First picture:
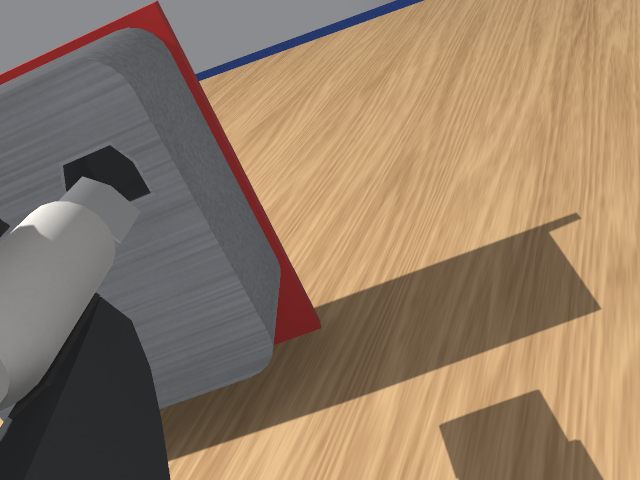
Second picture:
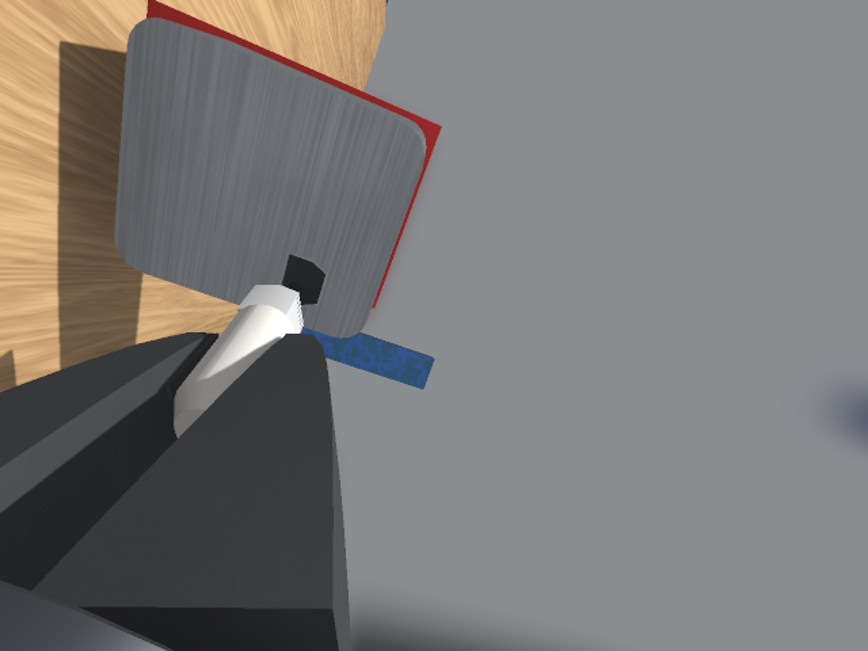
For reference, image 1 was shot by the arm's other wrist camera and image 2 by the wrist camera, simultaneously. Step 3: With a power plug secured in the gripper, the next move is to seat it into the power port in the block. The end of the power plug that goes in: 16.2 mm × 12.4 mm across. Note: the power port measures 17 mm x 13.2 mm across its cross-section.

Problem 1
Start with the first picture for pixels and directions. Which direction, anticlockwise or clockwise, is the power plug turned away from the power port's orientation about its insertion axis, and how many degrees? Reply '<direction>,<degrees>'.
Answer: anticlockwise,20.7
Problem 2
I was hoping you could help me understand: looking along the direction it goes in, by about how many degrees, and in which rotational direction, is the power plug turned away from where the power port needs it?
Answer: 20.7° counterclockwise
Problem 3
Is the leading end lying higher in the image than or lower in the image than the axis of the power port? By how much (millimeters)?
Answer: lower, 0.3 mm
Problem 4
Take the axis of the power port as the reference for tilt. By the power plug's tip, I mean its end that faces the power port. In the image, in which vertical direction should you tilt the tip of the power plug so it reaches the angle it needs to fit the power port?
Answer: Up
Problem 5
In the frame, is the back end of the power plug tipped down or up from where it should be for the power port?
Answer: up
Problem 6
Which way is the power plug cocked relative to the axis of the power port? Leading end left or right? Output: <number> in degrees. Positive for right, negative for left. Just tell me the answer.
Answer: -0.6
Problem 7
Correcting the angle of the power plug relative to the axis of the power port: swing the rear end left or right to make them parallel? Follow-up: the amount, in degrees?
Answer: left, 0.6°
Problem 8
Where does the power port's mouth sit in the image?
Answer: (102, 181)
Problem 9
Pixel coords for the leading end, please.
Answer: (90, 216)
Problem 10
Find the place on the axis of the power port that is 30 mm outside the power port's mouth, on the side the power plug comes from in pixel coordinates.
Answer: (55, 243)
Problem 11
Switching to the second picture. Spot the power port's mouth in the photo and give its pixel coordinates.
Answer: (302, 282)
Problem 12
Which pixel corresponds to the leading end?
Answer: (281, 308)
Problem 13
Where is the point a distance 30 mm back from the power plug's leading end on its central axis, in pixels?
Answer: (247, 364)
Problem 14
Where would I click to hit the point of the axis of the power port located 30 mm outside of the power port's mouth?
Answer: (273, 321)
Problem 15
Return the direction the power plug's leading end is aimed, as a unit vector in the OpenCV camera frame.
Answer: [-0.03, -0.49, 0.87]
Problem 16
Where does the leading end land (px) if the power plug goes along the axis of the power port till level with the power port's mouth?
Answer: (297, 287)
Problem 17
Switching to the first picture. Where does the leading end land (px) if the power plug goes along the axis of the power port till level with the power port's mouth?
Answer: (114, 182)
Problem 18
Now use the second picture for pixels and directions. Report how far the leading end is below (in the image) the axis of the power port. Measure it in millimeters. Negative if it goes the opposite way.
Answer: +1.7
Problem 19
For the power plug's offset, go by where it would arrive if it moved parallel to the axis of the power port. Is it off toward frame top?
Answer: No
